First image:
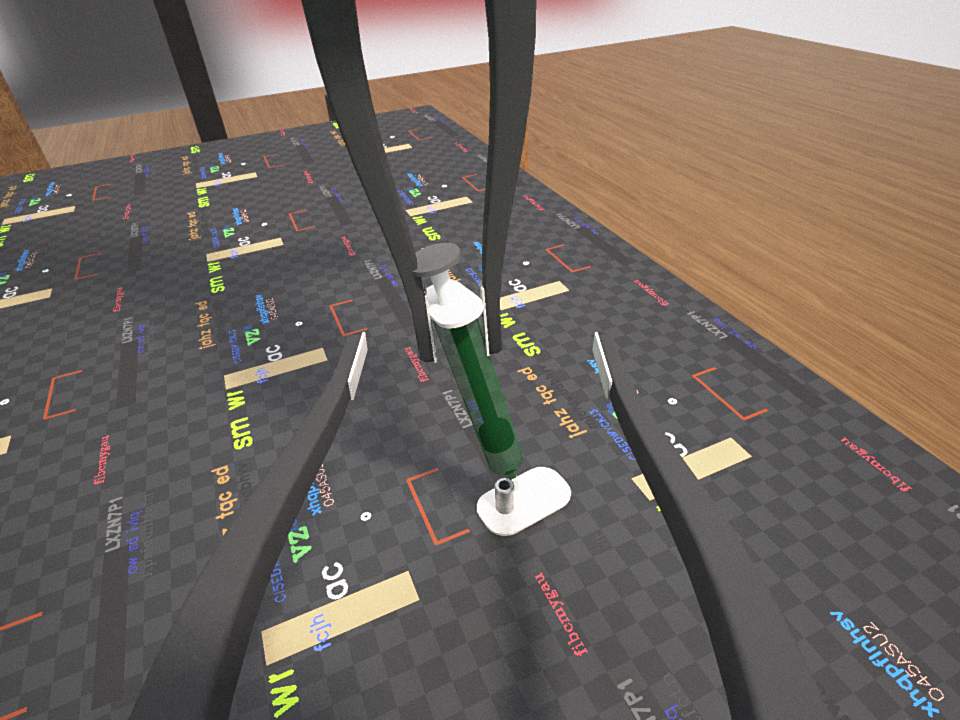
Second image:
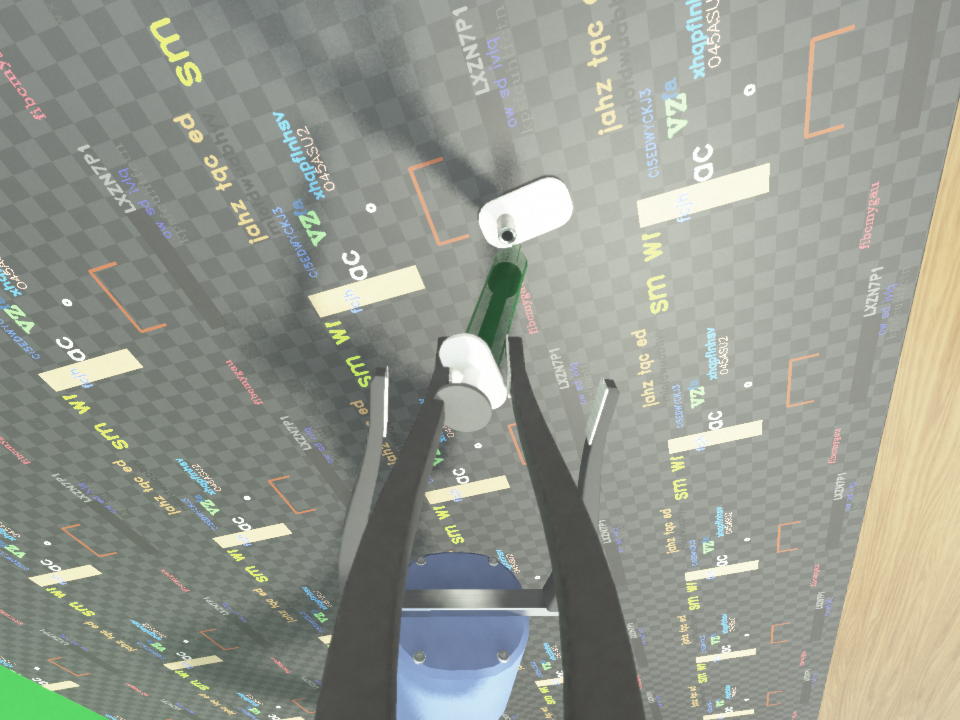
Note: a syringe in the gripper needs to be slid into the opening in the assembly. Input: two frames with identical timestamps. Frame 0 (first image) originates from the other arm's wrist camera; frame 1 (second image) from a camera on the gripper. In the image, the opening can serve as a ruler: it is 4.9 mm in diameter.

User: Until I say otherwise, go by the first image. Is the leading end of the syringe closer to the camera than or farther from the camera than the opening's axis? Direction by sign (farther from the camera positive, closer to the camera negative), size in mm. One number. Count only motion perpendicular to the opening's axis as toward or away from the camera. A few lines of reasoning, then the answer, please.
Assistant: The first image: tip at [515, 487], opening at [504, 485]
The second image: tip at [516, 246], opening at [507, 236]
Let g be the gap along the axis, d the offset away from the first image's camera, and s the offset to the right in the first image
s ≈ 4.1 mm
In the first image it looks -1.1 mm out along the axis: 0.63 g + 0.78 d - 0.01 s = -1.1
In the second image it looks 4.6 mm out along the axis: 0.44 g - 0.86 d + 0.27 s = 4.6
Solving: g = 2.0 mm, d = -3.0 mm
=> -3.0
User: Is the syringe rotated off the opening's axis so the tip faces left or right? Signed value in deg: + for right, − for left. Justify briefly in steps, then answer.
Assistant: Tip at [515, 487]
50 mm back along its center line: [481, 394]
If it were straight, that would be at [514, 391]
The difference has a component of 32.6 px left
At about 3.0 px/mm, that's 32.6 / 3.0 = 10.9 mm
Its rear end leans asin(10.9 / 50) = 13° that way, so its tip points right
=> +13
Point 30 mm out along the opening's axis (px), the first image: [503, 431]
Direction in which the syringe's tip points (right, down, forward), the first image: [0.26, 0.76, 0.60]
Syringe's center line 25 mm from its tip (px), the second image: [507, 274]
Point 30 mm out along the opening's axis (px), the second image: [512, 272]
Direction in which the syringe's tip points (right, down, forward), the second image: [0.19, -0.58, 0.79]
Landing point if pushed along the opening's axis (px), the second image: [516, 244]
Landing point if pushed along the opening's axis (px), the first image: [515, 491]
